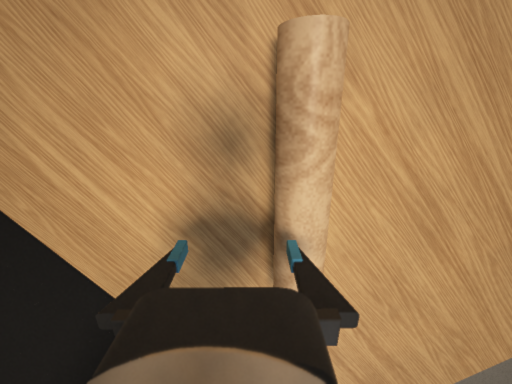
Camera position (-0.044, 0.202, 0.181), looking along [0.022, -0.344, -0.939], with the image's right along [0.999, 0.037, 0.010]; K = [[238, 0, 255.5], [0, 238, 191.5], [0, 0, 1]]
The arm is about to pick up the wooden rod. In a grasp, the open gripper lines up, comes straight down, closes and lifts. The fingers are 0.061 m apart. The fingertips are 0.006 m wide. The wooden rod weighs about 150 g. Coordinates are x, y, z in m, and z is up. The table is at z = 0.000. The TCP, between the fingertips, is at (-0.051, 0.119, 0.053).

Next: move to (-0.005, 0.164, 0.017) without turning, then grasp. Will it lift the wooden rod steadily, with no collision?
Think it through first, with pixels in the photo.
Open fingertips: (263, 163) and (350, 163)
Their height above the table: 0.017 m
Way in: clear.
The fingers overlap it by 0.024 m from their tips.
Width at the pads: 0.039 m
Once gripped, the pads press on it head-on.
Weight: about 150 g
Center of mass: (303, 187), 0.017 m horizontally from the middle of where it's gripped
The pads can hold that.
Answer: Yes.

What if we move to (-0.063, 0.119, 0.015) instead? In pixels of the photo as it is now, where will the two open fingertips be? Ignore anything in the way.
(185, 217) and (264, 217)

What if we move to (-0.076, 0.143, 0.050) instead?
(146, 206) and (248, 206)

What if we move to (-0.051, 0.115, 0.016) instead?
(200, 223) and (279, 223)

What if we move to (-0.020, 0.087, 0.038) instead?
(239, 273) and (323, 273)
